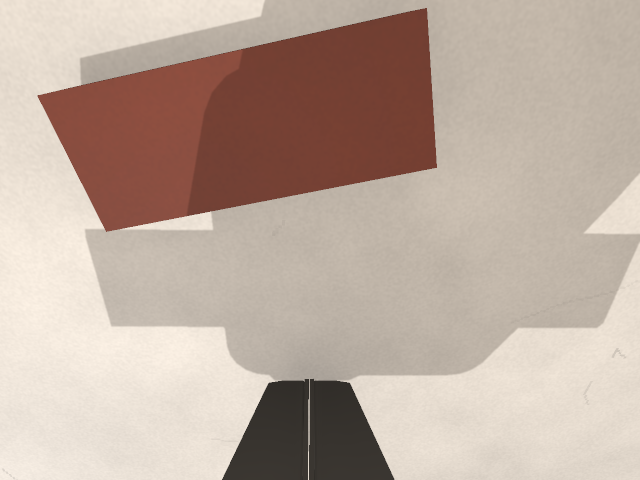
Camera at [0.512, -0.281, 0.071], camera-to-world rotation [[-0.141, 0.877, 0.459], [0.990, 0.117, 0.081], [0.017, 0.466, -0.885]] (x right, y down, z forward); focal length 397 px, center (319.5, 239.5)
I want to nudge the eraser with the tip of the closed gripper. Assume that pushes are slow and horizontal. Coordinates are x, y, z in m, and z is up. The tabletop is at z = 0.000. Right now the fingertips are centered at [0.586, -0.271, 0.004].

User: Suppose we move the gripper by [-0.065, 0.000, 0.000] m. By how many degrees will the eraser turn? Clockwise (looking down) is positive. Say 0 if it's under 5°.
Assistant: -29

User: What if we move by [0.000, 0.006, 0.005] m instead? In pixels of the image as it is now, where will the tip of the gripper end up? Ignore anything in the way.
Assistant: [336, 408]

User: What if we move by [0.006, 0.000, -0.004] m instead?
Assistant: [306, 392]
